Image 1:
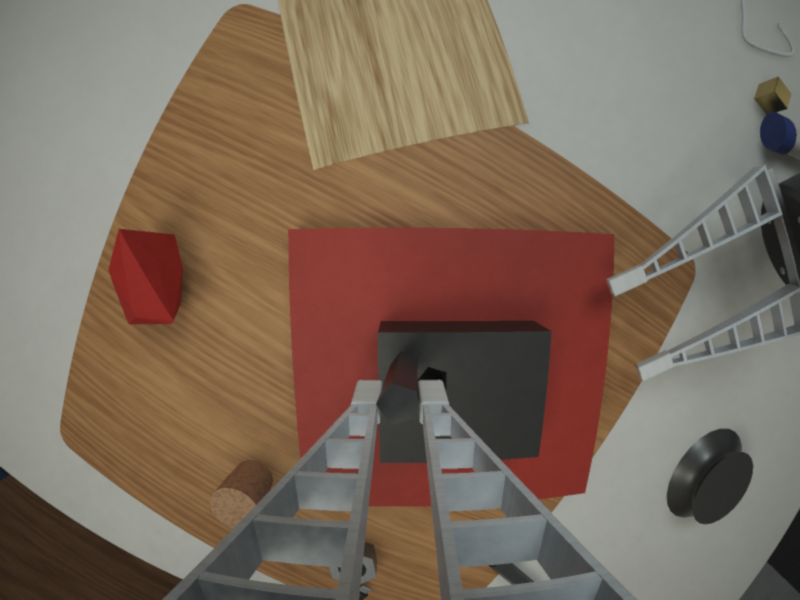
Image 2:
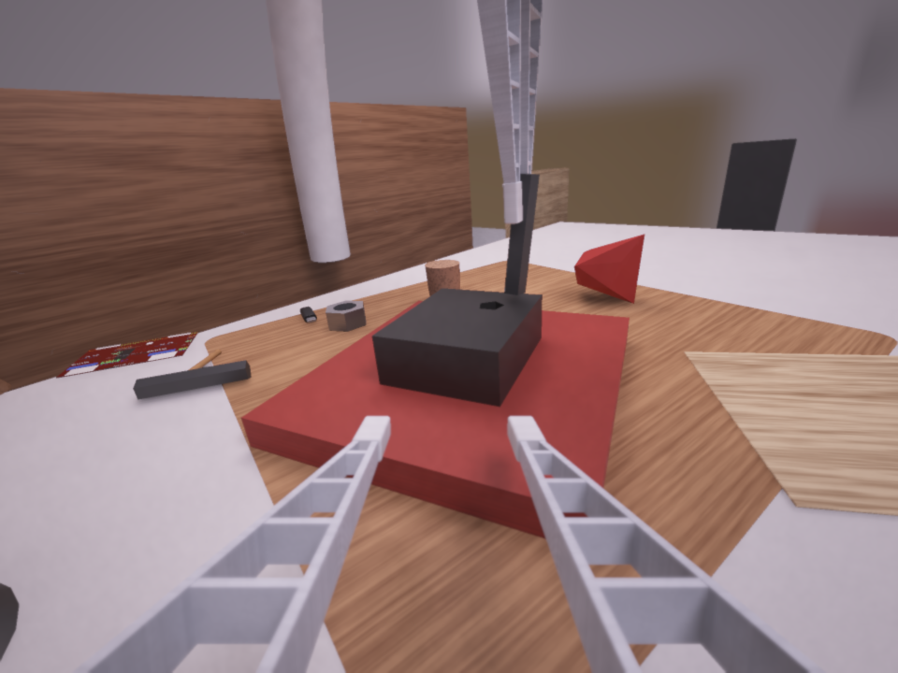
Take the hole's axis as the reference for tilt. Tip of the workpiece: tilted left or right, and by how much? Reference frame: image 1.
Right by 2°
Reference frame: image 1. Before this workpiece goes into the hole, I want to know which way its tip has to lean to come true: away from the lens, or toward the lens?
Toward the lens
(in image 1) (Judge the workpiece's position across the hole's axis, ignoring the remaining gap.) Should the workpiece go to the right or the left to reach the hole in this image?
The right
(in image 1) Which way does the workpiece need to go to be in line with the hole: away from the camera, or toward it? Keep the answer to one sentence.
It needs to go away from the camera.
